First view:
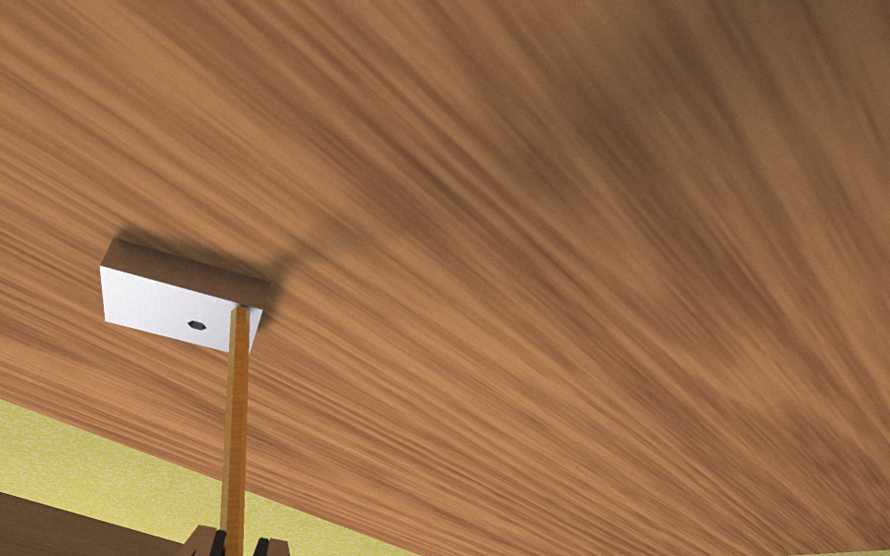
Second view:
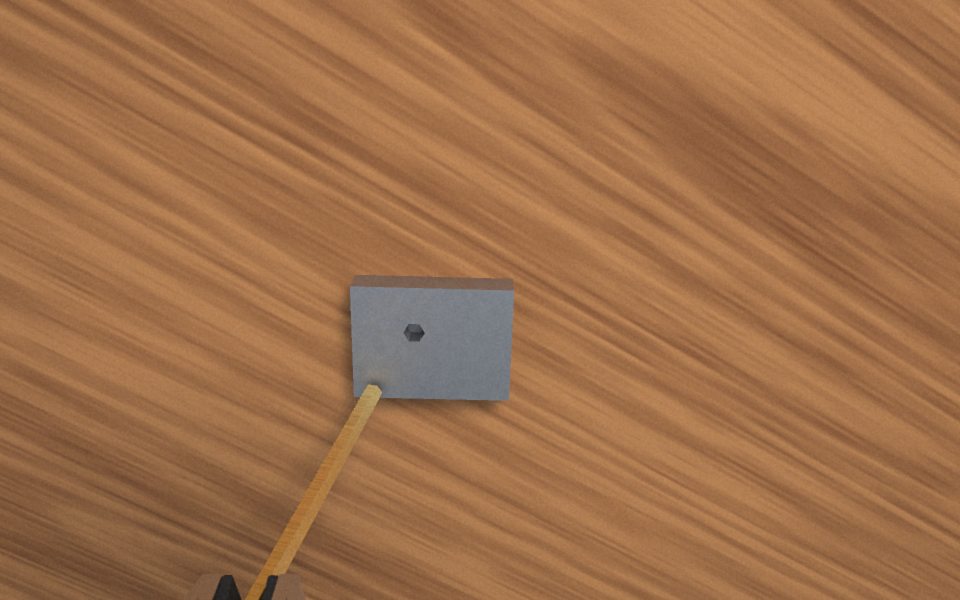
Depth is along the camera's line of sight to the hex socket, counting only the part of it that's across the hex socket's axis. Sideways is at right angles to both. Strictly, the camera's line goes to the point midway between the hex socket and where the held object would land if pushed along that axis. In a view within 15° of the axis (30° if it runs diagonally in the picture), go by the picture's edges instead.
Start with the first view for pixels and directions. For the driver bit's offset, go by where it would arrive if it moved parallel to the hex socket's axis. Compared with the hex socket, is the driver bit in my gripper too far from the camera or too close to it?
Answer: It's too close to the camera.
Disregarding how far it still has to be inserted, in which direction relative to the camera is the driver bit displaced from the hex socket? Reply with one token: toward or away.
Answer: toward
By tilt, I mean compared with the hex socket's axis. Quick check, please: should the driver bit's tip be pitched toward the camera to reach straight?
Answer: Yes
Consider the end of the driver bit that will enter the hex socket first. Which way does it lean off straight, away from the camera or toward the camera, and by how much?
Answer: Away from the camera, 11°
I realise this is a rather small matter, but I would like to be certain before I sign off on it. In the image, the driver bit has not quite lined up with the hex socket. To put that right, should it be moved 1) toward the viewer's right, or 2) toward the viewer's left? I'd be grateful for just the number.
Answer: 2
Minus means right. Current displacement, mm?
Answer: -7.9 mm
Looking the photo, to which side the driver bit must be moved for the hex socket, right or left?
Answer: Left
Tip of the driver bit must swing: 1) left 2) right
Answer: 2
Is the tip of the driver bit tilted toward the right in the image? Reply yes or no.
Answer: no
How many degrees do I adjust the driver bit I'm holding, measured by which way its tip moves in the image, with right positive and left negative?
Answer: 12°
